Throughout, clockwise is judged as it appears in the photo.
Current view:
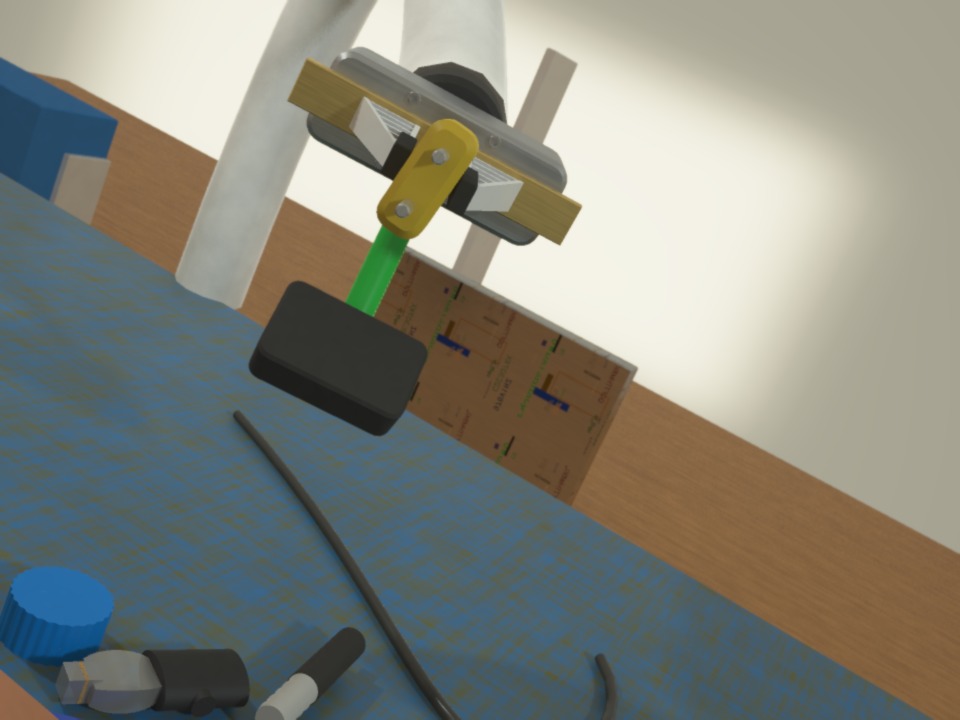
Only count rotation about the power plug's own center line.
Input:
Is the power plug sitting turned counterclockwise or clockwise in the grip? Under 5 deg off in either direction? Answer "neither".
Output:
Clockwise

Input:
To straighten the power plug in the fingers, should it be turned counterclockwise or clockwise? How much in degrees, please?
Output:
Counterclockwise, 7 deg
